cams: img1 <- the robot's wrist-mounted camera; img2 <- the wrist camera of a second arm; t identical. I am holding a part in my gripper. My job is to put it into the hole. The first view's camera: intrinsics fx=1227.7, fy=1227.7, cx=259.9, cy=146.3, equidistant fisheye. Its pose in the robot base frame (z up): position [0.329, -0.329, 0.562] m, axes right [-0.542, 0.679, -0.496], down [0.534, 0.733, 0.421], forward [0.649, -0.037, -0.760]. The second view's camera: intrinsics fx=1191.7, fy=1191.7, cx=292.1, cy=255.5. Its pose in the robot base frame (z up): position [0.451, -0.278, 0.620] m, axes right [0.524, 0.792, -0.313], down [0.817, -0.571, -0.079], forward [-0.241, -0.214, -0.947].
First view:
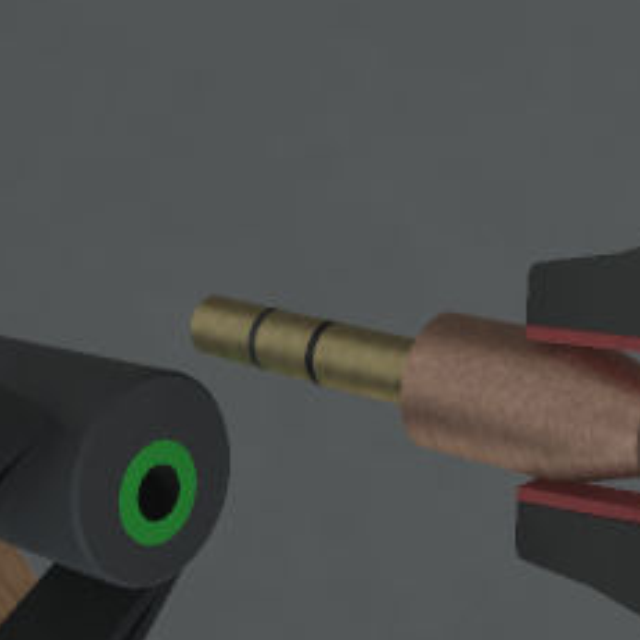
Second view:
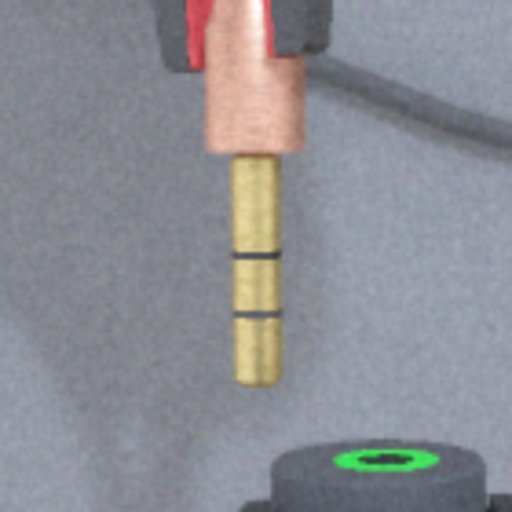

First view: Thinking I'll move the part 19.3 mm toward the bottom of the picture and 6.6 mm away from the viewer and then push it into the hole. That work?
No. Tilt the part's rear end 4° toward the top of the picture, pivoting on its leading end. Then make that move, and push it straight in.
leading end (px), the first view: (205, 322)
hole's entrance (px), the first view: (158, 492)
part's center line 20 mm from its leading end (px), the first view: (354, 359)
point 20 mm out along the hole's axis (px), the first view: (298, 530)
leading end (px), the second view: (258, 384)
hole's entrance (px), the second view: (385, 459)
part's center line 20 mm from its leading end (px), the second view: (256, 230)
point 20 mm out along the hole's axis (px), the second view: (381, 290)
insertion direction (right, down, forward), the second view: [0.03, 1.00, 0.03]
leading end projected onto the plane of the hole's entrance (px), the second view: (260, 441)
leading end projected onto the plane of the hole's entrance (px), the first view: (156, 315)
